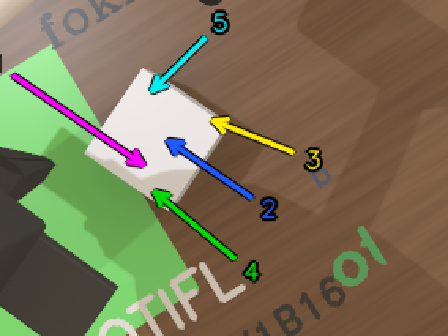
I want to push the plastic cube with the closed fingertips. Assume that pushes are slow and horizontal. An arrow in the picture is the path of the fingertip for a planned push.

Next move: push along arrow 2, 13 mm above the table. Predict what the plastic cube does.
It slides along with almost no turn.
